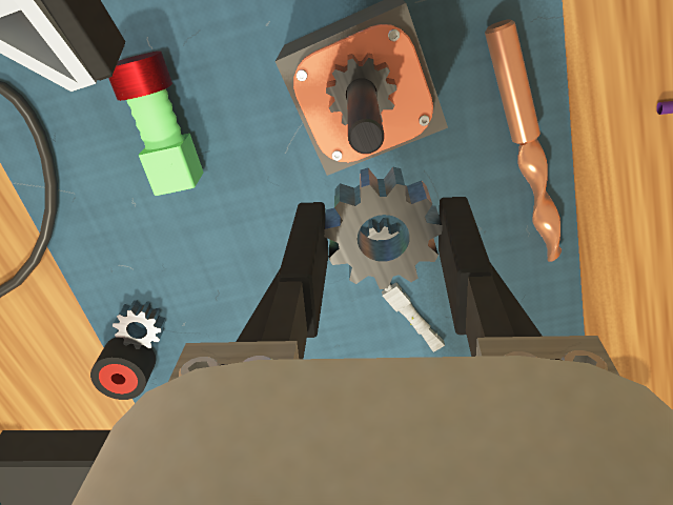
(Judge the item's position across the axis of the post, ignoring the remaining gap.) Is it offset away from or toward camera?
Away
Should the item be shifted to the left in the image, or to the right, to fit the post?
It should be shifted to the left.
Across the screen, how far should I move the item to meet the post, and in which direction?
1.2 mm to the left
